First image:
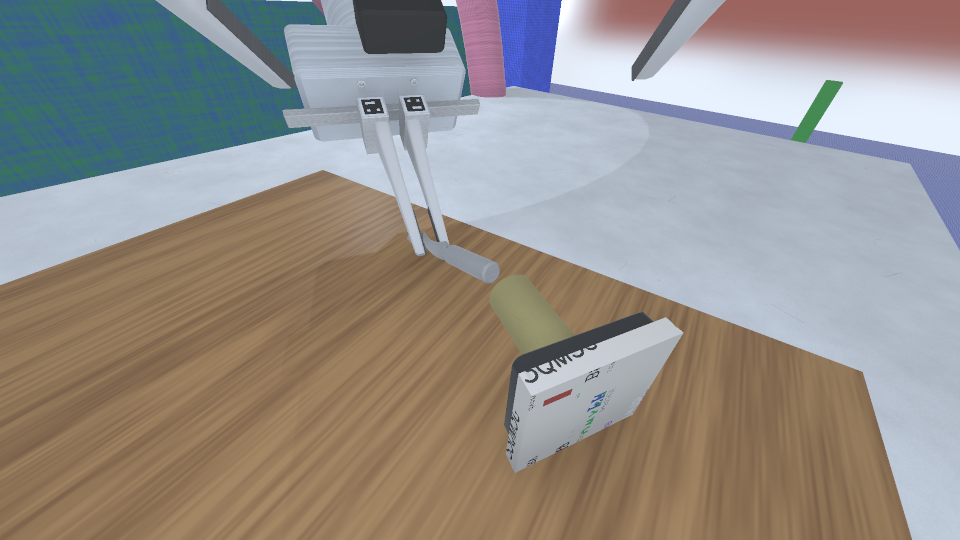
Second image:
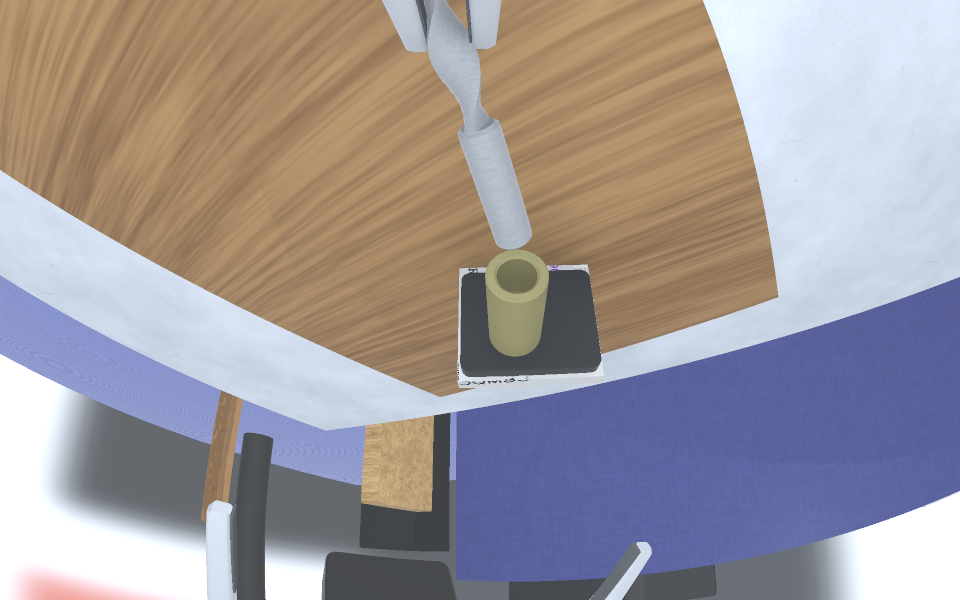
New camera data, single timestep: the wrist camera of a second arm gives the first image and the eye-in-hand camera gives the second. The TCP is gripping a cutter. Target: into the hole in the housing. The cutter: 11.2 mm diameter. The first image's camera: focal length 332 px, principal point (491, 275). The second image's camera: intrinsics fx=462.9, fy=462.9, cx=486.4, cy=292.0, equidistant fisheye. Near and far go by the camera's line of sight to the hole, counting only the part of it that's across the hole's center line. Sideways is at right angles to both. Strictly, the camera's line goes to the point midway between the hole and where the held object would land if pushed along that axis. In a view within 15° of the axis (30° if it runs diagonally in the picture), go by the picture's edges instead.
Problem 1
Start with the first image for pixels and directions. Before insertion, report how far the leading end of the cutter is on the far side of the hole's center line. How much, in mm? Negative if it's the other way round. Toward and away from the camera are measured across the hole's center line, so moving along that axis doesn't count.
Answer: 0.6
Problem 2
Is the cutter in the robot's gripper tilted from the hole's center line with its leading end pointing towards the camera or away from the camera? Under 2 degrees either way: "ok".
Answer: towards
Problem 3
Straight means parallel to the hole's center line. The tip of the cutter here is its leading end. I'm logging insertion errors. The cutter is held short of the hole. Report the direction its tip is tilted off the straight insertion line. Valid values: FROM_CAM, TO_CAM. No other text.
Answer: TO_CAM
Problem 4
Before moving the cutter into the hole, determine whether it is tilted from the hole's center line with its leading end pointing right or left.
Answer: right
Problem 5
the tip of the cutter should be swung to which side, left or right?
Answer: left
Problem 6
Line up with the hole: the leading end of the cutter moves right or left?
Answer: right
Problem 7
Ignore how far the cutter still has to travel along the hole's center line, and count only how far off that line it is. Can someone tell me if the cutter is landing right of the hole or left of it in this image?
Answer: It's landing left of it.
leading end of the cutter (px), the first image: (492, 273)
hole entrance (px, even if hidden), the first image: (509, 292)
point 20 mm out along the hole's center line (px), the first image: (491, 266)
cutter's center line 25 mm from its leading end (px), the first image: (463, 259)
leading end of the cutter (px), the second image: (514, 239)
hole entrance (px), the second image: (517, 274)
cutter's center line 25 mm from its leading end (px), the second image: (491, 167)
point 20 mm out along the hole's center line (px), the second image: (518, 235)
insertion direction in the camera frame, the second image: [0.04, 0.52, 0.85]
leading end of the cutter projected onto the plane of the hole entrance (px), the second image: (513, 271)
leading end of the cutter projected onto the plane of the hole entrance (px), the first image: (507, 294)
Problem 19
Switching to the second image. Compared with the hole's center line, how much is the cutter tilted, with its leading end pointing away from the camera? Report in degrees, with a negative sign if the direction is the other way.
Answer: -14.3
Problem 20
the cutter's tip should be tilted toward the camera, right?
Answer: no
